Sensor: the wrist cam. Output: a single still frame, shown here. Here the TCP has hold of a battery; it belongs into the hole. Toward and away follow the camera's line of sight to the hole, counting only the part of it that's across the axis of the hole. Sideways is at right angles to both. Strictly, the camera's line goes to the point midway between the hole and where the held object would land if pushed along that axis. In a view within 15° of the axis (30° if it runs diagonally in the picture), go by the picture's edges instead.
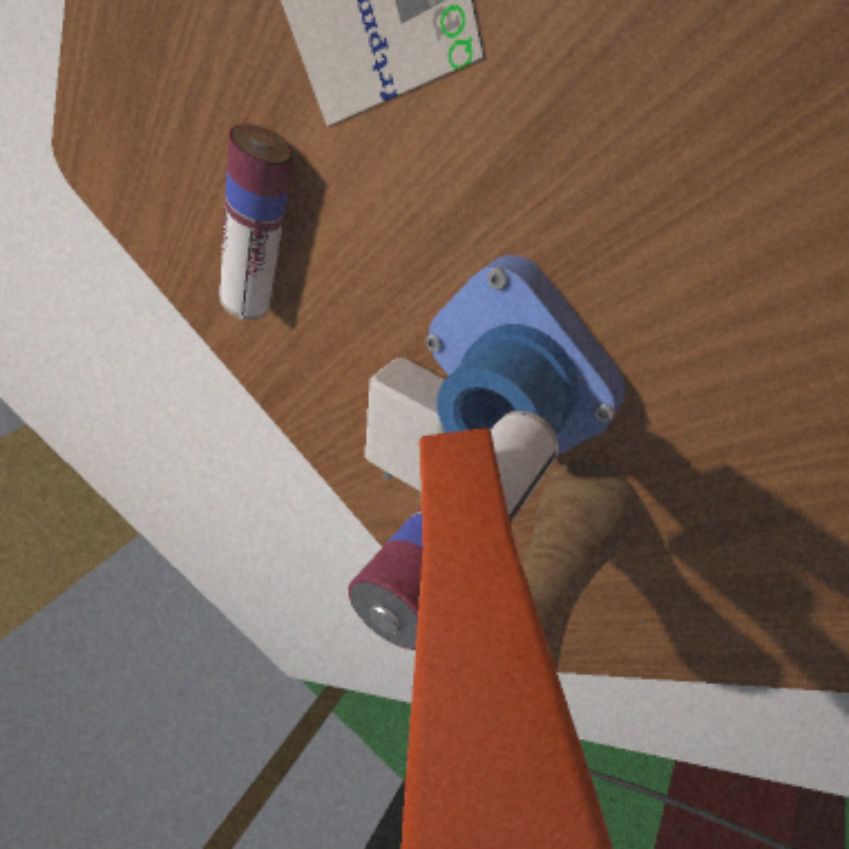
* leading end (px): (527, 440)
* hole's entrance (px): (487, 422)
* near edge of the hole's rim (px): (502, 401)
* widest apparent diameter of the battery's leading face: 67 px
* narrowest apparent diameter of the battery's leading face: 53 px
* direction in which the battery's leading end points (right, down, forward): [0.48, -0.56, 0.67]
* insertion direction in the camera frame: [0.48, -0.62, 0.62]
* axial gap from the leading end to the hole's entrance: 0.4 cm
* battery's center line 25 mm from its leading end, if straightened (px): (484, 498)
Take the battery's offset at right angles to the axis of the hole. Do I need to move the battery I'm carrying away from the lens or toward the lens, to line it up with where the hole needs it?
I need to move it away from the lens.
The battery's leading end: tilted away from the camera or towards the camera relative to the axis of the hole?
away
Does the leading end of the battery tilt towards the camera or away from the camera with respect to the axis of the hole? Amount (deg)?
4.0° away
